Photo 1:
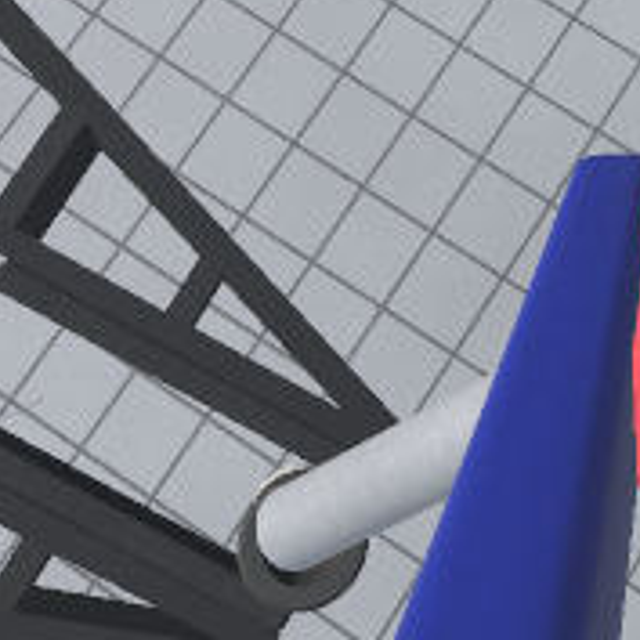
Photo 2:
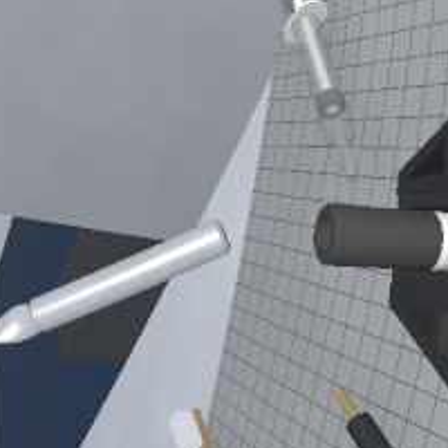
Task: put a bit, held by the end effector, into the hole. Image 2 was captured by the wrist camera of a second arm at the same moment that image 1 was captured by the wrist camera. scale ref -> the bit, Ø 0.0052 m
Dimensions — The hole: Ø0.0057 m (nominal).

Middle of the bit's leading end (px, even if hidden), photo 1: (288, 530)
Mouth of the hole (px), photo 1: (303, 543)
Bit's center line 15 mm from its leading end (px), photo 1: (421, 461)
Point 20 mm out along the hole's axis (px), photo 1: (304, 564)
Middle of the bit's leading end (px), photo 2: (224, 234)
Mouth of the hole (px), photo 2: (324, 234)
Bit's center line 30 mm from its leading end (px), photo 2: (38, 315)
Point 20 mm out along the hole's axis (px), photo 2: (192, 224)
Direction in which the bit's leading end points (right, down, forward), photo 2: [0.89, -0.42, -0.19]
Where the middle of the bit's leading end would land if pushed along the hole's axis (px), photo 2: (328, 241)
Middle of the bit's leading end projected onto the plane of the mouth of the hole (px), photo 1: (289, 517)
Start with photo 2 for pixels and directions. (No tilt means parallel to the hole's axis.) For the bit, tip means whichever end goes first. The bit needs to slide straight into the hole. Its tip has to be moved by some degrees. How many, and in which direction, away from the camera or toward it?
20.1 degrees, away from the camera.
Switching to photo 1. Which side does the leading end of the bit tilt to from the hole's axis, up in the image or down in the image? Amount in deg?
Down, 16.7°
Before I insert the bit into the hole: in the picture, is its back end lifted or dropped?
Lifted
